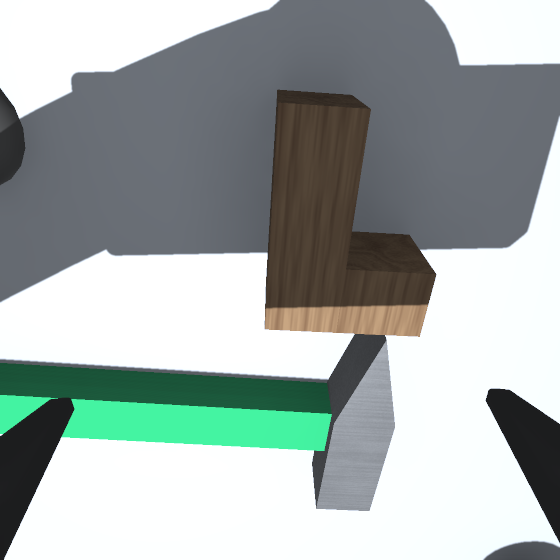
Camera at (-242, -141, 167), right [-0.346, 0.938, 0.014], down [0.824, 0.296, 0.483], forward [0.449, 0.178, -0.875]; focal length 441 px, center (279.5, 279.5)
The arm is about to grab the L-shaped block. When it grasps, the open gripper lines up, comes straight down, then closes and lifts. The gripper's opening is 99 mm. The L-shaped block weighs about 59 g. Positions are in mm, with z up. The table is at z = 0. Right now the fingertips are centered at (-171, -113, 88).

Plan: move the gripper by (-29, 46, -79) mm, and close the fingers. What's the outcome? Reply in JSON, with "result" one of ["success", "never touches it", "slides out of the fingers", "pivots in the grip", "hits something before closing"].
{"result": "hits something before closing"}

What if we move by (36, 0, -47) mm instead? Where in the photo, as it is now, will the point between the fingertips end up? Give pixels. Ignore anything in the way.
(244, 376)

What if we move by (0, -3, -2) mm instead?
(266, 389)

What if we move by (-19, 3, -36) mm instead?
(311, 268)

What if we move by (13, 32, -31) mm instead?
(356, 383)

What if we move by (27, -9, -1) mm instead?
(213, 460)

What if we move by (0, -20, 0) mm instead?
(197, 377)
